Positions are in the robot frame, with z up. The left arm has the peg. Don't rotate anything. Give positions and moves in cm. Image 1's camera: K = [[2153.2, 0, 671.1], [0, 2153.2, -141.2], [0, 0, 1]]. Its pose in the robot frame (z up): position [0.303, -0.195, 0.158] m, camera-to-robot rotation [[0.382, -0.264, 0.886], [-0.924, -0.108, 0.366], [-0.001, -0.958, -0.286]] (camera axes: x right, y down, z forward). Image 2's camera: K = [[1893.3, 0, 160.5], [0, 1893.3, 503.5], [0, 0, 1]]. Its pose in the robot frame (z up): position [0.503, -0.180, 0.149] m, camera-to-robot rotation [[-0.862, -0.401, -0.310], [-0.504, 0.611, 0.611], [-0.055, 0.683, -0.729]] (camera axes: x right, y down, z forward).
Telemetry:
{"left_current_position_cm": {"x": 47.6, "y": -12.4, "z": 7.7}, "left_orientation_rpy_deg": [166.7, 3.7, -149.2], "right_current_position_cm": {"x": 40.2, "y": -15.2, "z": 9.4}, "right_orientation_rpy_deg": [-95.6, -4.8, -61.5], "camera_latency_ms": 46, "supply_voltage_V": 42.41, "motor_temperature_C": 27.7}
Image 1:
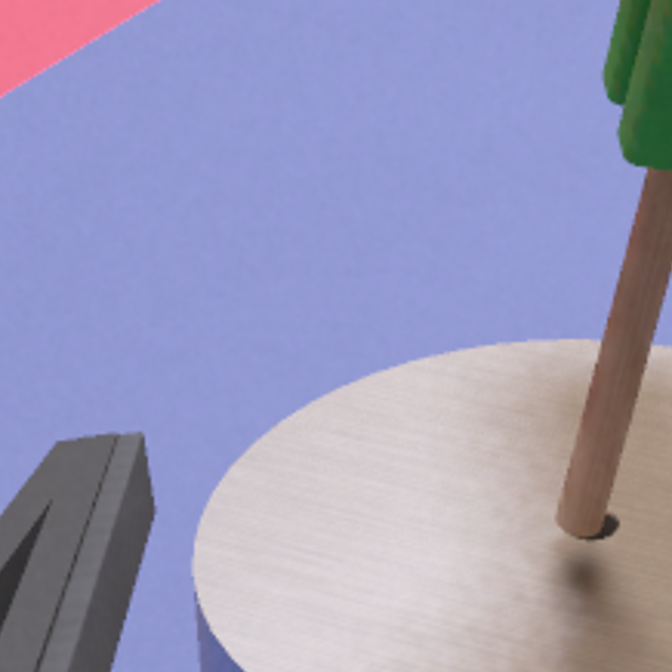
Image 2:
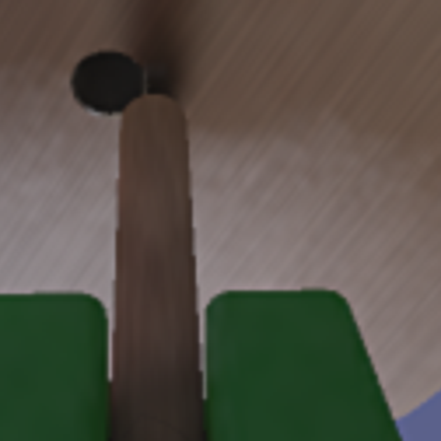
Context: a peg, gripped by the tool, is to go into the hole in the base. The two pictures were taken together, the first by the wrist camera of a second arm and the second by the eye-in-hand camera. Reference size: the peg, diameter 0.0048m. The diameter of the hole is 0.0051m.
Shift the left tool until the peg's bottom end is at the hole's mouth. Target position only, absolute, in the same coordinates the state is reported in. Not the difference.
{"x": 48.0, "y": -12.4, "z": 7.5}
